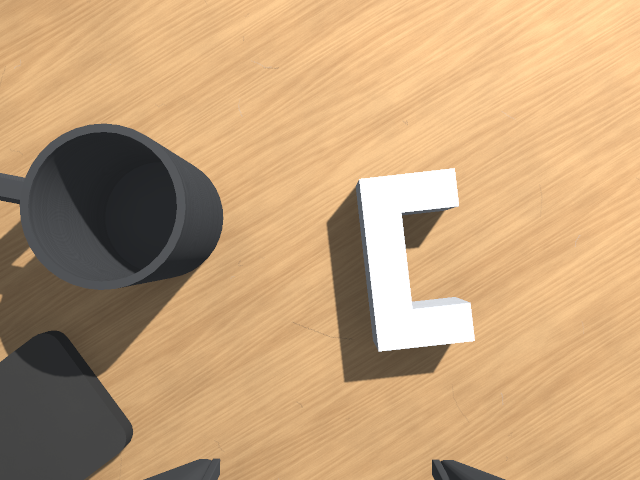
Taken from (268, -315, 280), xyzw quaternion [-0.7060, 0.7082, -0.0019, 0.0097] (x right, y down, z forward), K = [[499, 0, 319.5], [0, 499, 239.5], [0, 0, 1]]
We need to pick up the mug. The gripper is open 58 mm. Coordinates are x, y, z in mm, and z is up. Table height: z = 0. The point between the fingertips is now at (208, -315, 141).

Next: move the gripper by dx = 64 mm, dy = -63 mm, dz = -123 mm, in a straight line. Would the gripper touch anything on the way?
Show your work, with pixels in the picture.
Path of the gripper's tip: (325, 466) to (445, 239)
Height above the table: 141 mm to 19 mm
After 139 mm, a finger hits the U-shaped plastic part at (378, 254).
Answer: Yes.
